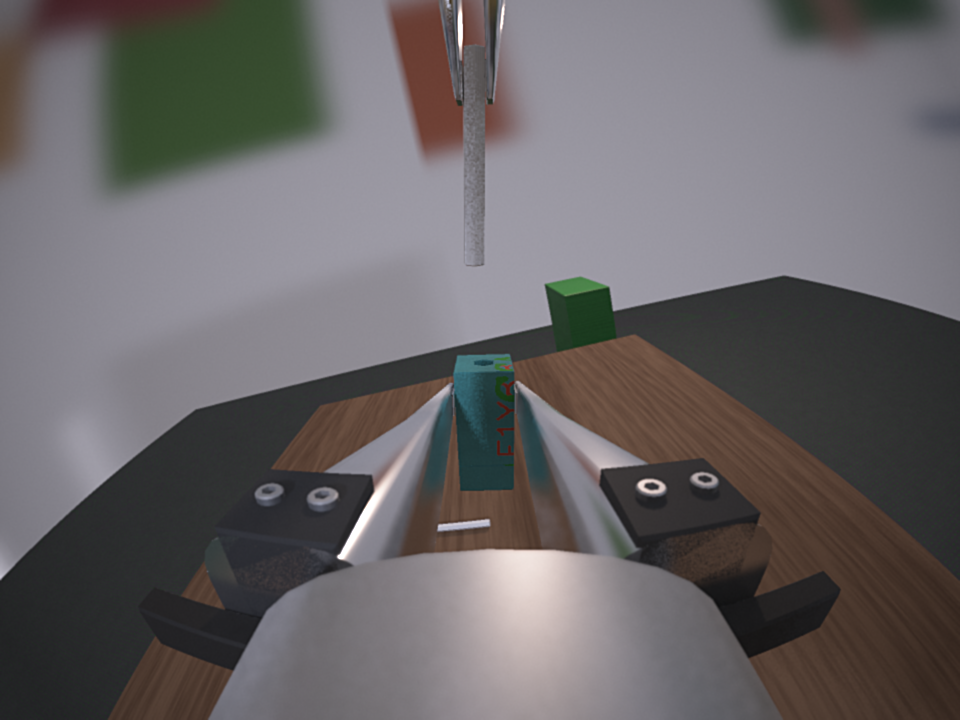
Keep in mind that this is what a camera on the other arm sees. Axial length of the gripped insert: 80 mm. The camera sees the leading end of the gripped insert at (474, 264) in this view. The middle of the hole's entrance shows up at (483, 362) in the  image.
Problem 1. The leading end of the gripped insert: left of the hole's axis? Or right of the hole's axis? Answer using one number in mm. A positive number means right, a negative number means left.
-2.4

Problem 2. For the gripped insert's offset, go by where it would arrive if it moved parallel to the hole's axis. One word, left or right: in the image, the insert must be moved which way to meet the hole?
right

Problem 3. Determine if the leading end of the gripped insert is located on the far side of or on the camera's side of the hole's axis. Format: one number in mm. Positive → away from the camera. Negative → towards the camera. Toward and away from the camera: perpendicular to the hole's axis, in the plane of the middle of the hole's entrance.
0.1

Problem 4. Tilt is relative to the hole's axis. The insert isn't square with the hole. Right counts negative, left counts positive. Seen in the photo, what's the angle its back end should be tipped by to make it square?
1.5°

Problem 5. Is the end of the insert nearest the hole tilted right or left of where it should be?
left

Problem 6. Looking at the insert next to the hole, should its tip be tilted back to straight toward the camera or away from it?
Its tip should be tilted back toward the camera.

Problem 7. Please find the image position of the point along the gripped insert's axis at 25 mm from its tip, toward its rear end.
(474, 196)

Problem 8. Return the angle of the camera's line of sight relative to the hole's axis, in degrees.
73.3

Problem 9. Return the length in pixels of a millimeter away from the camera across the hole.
0.8

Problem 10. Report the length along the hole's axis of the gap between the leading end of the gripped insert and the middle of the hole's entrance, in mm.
37.3

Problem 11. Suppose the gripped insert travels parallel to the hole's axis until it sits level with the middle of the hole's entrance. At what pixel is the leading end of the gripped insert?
(477, 362)
